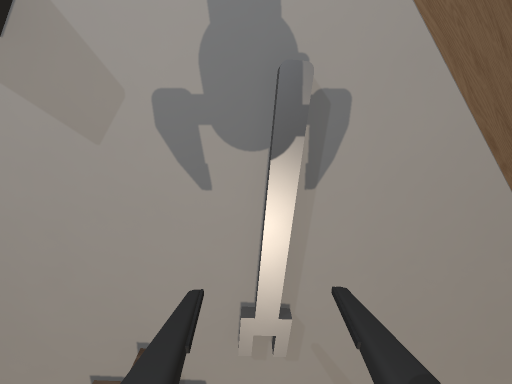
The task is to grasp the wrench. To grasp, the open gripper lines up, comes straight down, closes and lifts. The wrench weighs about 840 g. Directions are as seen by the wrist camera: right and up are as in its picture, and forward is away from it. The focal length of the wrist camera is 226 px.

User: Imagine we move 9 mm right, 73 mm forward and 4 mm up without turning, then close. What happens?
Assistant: It's held firmly, and lifts cleanly.
